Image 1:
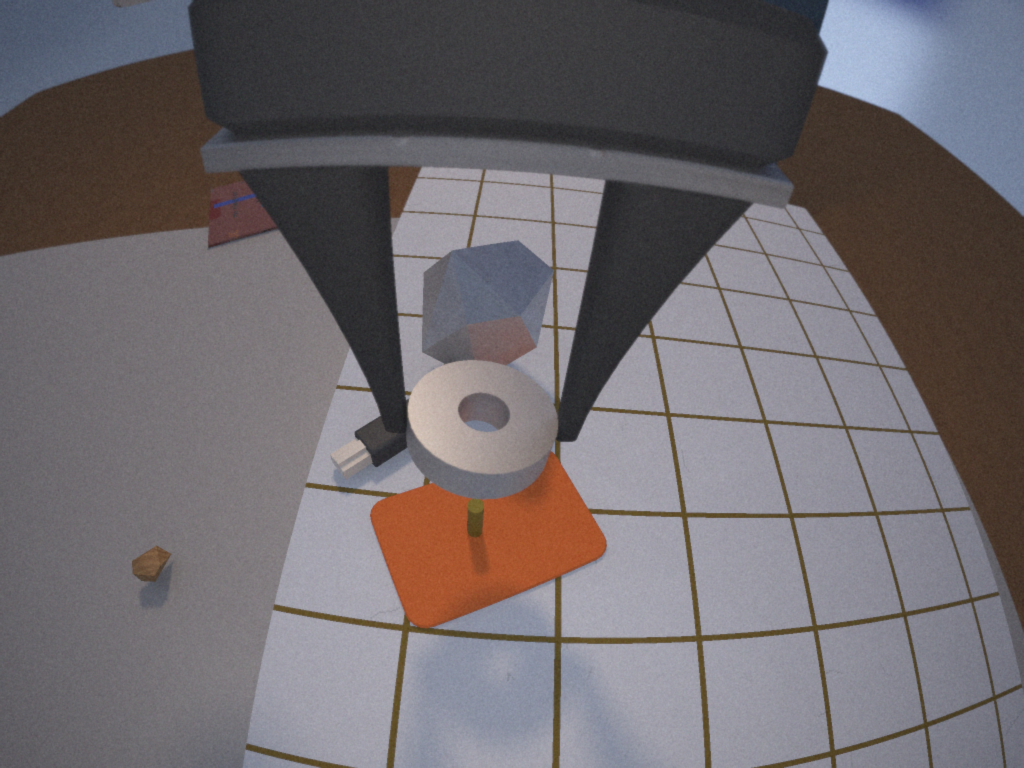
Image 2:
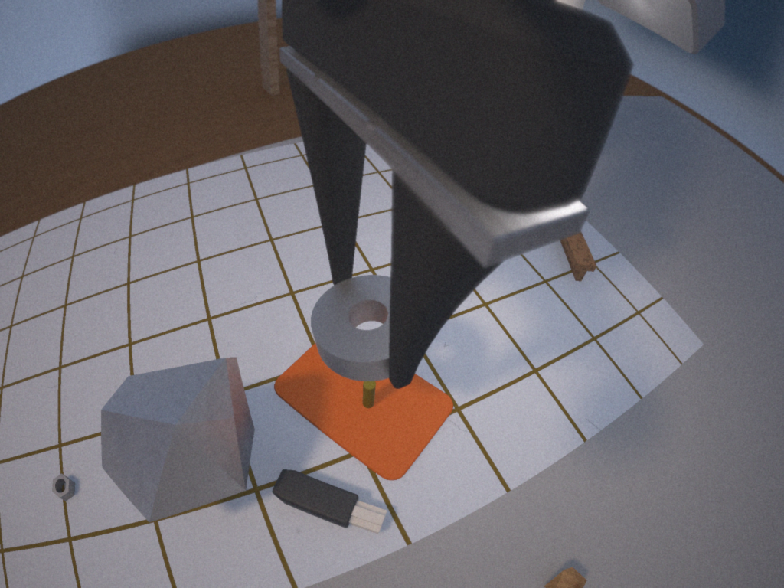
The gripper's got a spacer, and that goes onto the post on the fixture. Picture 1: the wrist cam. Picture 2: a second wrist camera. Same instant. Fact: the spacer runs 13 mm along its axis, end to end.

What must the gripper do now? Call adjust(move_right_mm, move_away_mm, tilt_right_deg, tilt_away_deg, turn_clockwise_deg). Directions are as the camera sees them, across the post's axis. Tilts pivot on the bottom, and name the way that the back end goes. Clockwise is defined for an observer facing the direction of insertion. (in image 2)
adjust(0.7, 0.5, 7, -3, 0)
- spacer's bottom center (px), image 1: [478, 439]
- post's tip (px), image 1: [475, 505]
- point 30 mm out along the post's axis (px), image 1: [477, 463]
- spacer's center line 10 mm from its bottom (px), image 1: [482, 418]
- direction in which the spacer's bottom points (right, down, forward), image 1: [-0.19, 0.70, 0.68]
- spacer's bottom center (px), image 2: [370, 335]
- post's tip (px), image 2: [369, 383]
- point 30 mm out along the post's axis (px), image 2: [371, 351]
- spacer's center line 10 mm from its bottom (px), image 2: [368, 319]
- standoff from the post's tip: 43 mm
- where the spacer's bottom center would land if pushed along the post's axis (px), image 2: [368, 384]
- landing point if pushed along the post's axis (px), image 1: [475, 503]
